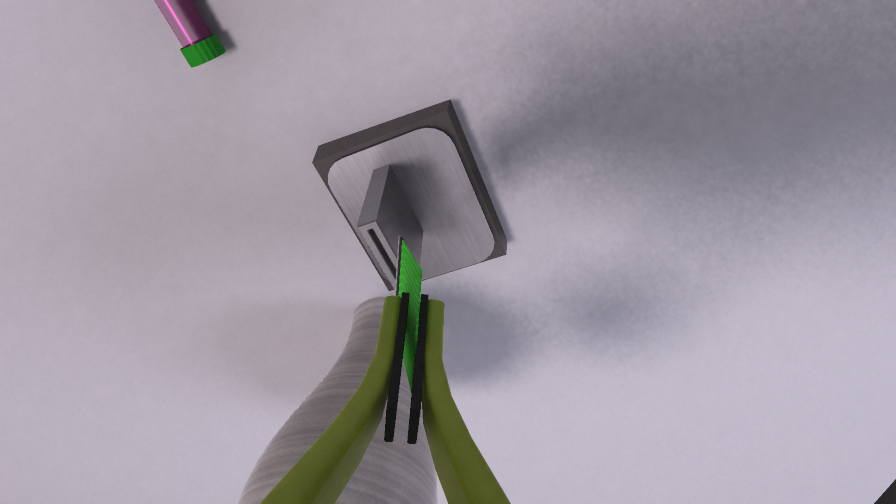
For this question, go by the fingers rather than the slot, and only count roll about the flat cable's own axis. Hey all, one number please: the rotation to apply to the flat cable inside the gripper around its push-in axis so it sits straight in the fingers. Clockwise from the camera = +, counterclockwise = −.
1.8°
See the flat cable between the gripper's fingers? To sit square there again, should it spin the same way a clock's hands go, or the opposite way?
It should spin the same way as a clock's hands, by 1.8°.
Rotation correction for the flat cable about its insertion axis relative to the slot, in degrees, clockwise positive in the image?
-28.5
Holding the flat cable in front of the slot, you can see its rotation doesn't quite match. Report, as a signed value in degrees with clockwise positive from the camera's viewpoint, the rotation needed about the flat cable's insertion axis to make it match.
-28.5 degrees
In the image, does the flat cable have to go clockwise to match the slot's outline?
No.
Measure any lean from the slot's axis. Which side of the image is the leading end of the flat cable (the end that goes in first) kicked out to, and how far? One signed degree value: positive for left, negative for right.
5.5°
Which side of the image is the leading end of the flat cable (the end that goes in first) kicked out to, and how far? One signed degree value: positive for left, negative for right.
5.5°
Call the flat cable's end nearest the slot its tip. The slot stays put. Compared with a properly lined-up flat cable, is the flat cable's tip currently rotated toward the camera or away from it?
The tip is rotated 27.1° away from the camera.
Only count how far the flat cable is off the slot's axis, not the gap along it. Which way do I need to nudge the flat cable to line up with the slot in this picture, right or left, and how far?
Left, 3.4 mm
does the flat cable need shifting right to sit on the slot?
no
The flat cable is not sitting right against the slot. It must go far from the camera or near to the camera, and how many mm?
Far from the camera, by 6.3 mm.
